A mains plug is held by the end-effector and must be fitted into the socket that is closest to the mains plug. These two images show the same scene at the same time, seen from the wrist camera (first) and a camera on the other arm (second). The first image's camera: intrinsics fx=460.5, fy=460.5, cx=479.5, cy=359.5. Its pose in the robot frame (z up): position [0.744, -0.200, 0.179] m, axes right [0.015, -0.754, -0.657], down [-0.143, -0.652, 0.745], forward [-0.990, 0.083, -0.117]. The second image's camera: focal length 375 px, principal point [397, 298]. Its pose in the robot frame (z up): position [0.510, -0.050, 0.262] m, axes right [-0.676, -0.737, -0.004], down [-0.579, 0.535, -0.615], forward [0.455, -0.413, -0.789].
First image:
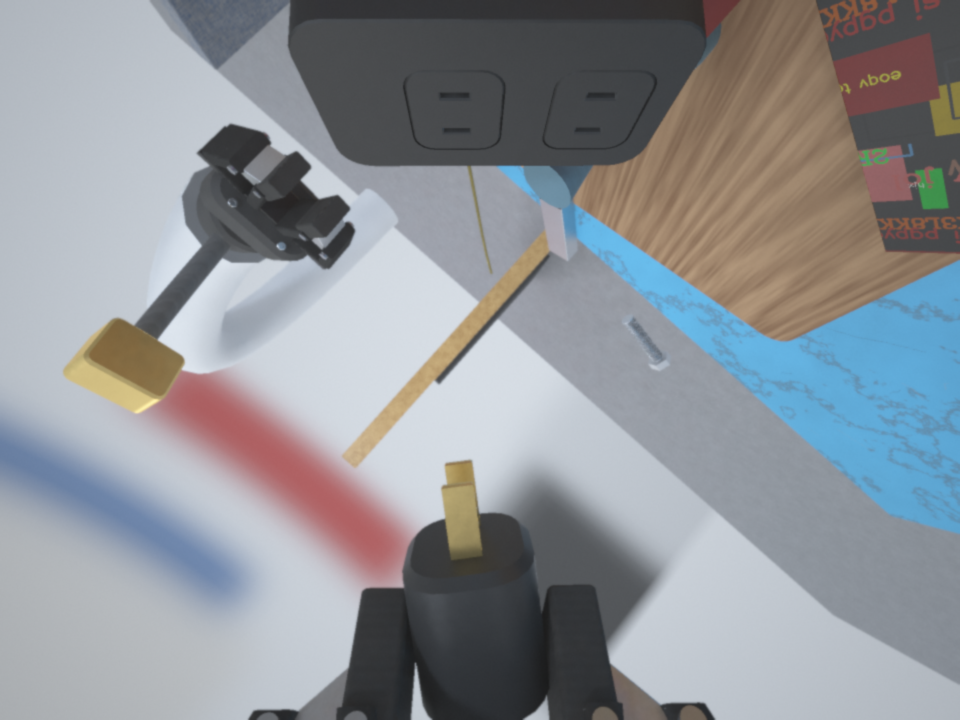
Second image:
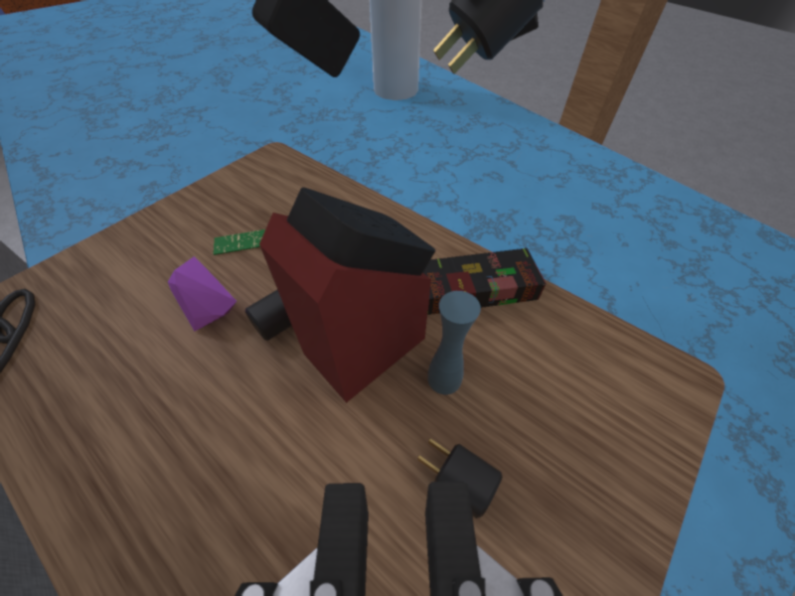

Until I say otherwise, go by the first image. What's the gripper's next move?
Swing the mains plug's tail end 7.3° left and 15.2° towards the camera, pivoting on its tip. Shift the mains plug 4 mm away from the camera. Then slide it straight in.
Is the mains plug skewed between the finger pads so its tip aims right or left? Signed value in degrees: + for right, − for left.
-6.7
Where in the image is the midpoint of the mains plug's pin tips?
[457, 471]
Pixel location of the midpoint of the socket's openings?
[456, 114]
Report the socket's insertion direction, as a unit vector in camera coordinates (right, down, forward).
[-0.01, -0.99, 0.14]
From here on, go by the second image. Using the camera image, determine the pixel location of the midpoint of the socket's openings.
[367, 220]
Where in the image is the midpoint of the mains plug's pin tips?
[443, 62]
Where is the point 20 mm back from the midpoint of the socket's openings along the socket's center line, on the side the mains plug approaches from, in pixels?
[385, 187]
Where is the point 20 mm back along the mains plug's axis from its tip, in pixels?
[475, 27]
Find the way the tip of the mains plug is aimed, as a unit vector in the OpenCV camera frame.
[-0.71, 0.63, 0.32]
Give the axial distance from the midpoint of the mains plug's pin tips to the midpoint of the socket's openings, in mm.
85
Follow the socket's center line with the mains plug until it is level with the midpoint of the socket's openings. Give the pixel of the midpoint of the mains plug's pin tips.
[363, 216]
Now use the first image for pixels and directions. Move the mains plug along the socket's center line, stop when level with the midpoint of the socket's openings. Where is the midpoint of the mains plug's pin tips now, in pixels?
[455, 103]
